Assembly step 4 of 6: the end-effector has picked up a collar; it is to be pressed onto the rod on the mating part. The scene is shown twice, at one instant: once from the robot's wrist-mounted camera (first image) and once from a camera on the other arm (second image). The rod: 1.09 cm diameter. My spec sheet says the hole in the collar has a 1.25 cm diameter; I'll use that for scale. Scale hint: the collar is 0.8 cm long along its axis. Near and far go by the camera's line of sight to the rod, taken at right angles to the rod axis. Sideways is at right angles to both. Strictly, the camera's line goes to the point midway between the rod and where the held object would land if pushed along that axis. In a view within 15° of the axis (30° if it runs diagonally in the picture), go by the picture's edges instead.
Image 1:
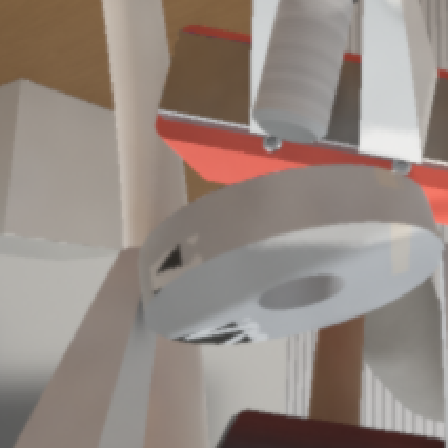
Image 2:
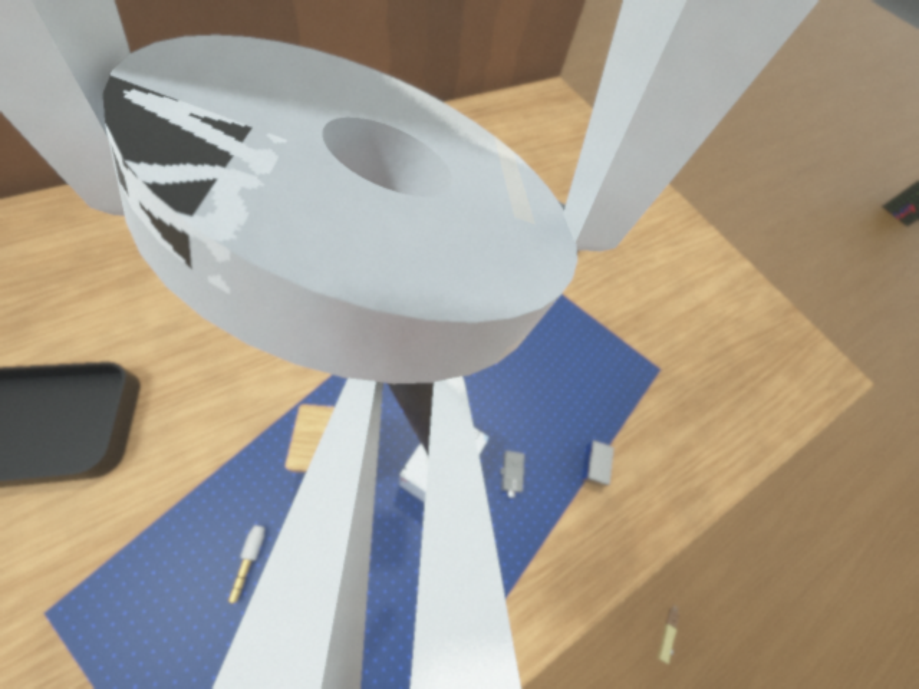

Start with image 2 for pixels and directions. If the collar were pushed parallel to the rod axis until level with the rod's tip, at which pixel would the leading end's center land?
(396, 300)
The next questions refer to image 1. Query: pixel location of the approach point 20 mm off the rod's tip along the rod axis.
(257, 269)
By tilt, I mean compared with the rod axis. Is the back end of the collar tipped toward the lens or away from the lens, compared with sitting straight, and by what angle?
Toward the lens, 19.6°
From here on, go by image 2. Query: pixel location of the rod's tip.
(377, 281)
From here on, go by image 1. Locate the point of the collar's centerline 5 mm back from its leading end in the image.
(298, 273)
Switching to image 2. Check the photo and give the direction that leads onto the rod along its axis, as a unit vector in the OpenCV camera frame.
[0.05, 0.46, 0.89]
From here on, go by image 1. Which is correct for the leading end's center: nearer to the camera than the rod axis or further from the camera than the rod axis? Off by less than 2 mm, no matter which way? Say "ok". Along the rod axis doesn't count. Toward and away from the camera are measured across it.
further
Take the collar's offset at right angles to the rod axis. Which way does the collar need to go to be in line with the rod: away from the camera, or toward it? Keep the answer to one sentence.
It needs to go toward the camera.
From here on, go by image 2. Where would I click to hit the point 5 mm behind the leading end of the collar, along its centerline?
(382, 182)
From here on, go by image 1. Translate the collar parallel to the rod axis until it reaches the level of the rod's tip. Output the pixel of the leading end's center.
(311, 143)
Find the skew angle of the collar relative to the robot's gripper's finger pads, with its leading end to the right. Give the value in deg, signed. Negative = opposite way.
-15.8
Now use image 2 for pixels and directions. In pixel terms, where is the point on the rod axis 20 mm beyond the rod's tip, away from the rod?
(332, 163)
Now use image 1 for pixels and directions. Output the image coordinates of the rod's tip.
(287, 132)
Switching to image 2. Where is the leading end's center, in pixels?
(370, 223)
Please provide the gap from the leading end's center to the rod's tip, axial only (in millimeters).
15 mm
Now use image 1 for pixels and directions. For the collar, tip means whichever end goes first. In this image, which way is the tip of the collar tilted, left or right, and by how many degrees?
Left, 22.6 degrees
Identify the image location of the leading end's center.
(290, 242)
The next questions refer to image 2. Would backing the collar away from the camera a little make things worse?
No
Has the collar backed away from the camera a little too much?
No
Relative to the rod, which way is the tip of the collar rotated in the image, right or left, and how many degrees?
Left, 29.3 degrees
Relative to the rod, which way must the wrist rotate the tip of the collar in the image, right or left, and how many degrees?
Right, 29.3 degrees
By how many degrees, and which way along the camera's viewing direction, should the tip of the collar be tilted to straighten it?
3.6° away from the camera
